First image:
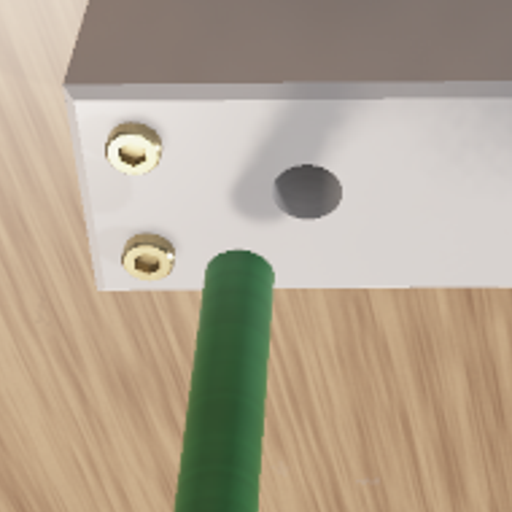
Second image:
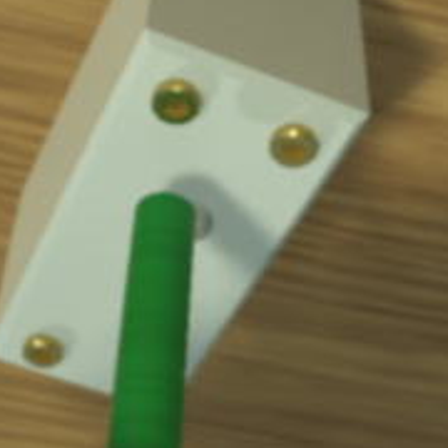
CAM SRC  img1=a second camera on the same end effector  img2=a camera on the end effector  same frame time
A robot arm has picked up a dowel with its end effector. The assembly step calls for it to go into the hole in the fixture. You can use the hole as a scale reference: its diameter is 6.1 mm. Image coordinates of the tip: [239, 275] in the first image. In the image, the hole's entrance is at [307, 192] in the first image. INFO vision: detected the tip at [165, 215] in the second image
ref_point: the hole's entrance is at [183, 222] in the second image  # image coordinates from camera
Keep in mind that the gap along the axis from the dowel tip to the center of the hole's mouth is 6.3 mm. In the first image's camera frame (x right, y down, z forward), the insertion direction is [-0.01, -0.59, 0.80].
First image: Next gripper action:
Move the dowel 5.2 mm to the right and 4.5 mm nearer to the camera. Then push it straight in.
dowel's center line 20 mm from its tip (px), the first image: [220, 462]
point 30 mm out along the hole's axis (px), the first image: [294, 467]
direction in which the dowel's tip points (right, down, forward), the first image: [-0.01, -0.59, 0.80]
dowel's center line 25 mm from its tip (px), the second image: [145, 425]
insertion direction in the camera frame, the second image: [-0.01, -0.59, 0.80]
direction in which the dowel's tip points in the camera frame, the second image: [-0.01, -0.59, 0.80]
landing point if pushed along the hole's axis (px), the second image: [169, 171]
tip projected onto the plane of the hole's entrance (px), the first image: [244, 227]
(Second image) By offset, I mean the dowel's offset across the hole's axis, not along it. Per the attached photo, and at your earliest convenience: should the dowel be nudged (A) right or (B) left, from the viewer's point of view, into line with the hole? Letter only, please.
A
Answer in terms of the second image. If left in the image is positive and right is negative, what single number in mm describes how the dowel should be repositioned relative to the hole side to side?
-1.9 mm
